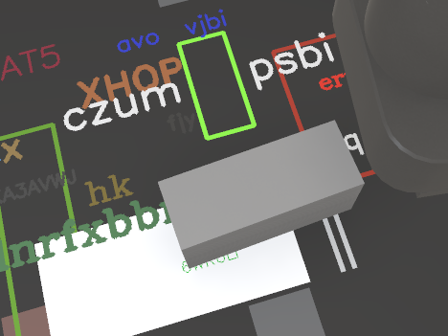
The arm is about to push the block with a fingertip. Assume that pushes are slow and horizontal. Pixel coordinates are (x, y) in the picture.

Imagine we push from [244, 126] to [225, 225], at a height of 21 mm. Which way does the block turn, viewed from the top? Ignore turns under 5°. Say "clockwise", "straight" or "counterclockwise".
counterclockwise
